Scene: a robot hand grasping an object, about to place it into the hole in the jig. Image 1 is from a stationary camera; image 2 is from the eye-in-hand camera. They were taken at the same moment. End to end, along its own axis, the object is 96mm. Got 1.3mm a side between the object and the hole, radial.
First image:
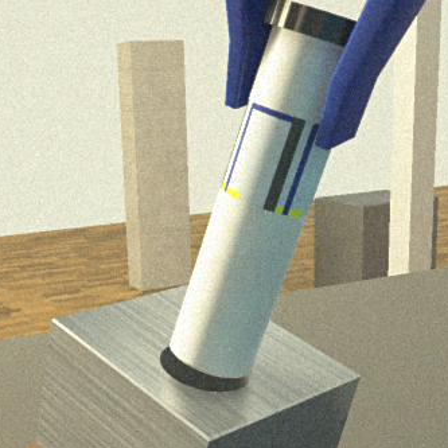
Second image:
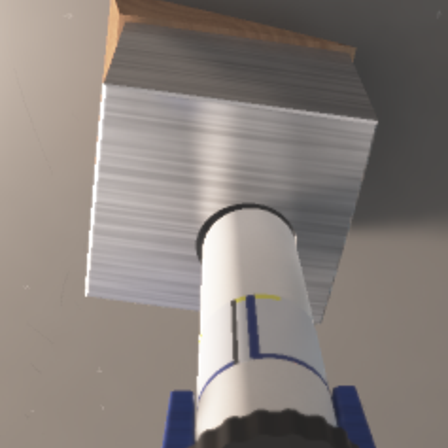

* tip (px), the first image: (209, 359)
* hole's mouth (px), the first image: (205, 365)
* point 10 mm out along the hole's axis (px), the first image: (212, 335)
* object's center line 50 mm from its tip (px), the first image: (267, 191)
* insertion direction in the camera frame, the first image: [-0.17, 0.87, 0.47]
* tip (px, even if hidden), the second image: (249, 250)
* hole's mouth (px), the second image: (246, 246)
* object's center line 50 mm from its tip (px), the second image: (259, 352)
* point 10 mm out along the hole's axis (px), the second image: (247, 269)
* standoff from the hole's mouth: 2.1 mm
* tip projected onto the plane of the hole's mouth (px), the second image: (249, 245)
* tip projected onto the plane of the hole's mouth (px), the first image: (208, 366)
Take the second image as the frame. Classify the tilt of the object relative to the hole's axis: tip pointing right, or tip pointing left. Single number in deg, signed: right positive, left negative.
-1
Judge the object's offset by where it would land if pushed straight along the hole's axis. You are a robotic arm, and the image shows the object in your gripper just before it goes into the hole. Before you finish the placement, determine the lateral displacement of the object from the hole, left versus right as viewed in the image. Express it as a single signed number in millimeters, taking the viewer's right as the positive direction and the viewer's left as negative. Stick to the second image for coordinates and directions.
+0.7 mm
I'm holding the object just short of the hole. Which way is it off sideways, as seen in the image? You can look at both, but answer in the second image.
Right.
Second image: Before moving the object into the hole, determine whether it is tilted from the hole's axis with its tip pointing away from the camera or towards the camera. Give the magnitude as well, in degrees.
away, 11°
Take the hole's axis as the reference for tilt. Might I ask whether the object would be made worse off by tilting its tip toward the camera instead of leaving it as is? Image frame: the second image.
No
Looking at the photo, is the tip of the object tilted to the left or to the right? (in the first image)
To the left.
